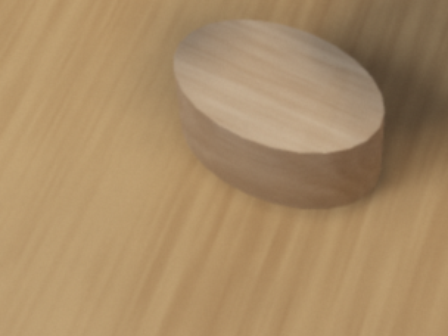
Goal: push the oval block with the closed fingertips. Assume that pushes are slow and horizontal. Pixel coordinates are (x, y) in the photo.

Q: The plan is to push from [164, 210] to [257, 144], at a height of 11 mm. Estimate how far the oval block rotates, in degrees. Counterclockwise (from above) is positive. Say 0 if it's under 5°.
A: 0
